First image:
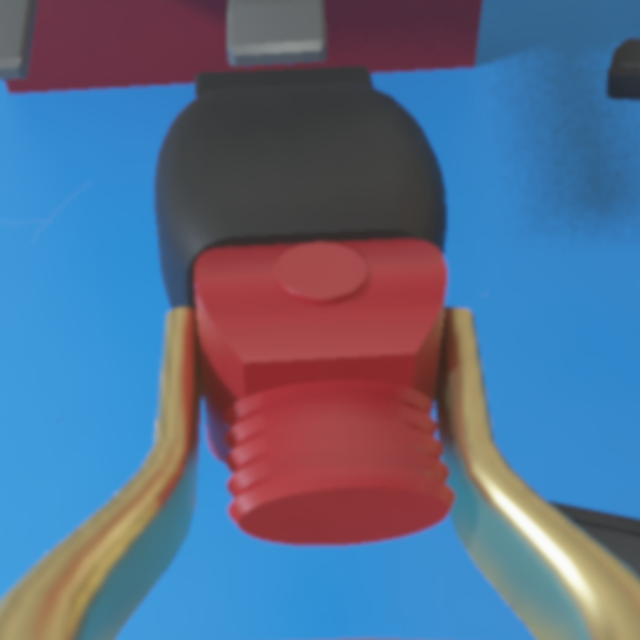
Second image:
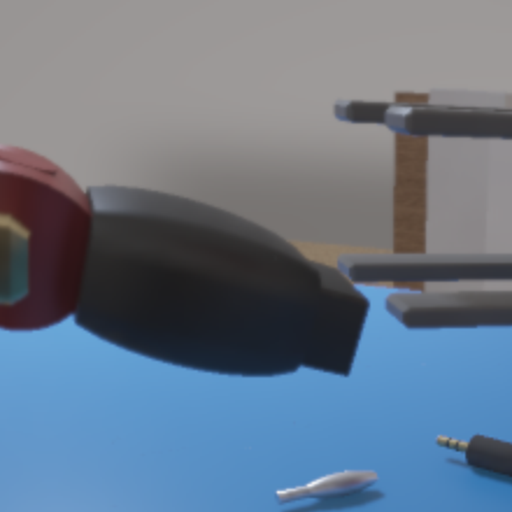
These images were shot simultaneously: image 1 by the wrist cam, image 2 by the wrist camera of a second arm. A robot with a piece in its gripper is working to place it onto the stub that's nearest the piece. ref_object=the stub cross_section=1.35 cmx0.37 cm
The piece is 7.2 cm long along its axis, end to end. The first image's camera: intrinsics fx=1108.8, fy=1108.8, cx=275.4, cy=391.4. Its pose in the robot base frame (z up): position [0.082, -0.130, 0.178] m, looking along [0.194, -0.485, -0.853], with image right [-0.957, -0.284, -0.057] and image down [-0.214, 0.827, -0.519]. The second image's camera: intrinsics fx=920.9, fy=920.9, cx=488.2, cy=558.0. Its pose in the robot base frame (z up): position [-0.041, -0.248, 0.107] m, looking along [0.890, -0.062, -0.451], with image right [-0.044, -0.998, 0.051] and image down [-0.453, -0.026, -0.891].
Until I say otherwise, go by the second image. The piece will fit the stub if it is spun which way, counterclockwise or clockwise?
counterclockwise
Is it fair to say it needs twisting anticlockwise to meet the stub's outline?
Yes
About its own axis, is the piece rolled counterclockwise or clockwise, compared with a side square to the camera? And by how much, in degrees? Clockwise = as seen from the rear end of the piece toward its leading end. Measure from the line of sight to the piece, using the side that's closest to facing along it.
clockwise, 12°
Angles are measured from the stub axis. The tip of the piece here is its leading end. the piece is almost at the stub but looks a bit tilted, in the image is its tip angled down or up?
its tip is angled down.
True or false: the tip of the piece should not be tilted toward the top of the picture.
False
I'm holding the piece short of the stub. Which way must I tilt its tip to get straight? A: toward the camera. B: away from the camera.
A
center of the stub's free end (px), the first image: (277, 58)
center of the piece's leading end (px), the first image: (282, 113)
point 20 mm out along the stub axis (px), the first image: (280, 167)
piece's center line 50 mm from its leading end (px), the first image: (319, 354)
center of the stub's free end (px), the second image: (394, 310)
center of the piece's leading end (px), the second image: (341, 320)
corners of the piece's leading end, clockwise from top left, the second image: (335, 266), (372, 301), (349, 378), (315, 336)
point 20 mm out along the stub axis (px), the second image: (276, 313)
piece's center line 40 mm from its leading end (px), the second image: (87, 254)
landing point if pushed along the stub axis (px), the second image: (394, 318)
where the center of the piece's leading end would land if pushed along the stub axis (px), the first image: (281, 65)
